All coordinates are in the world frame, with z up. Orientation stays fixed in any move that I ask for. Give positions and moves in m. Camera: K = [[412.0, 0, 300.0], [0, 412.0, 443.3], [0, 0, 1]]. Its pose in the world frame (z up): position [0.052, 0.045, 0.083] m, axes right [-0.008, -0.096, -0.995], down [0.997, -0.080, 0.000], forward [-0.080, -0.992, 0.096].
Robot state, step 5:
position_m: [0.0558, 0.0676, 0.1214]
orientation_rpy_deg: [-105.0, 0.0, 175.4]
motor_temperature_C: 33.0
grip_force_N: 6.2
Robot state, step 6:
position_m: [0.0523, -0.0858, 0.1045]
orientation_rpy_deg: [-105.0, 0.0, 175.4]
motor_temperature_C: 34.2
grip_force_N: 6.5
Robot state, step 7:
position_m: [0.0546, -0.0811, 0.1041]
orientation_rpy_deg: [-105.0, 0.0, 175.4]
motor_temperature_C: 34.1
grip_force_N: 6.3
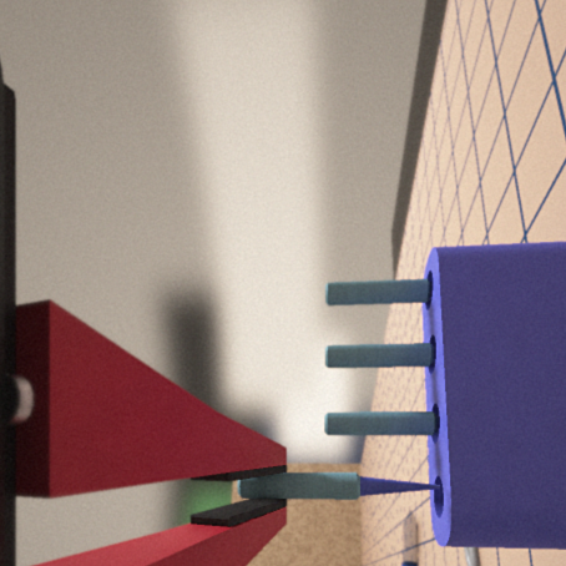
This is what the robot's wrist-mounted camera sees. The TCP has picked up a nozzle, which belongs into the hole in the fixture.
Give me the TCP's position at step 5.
[0.0558, 0.0676, 0.1214]
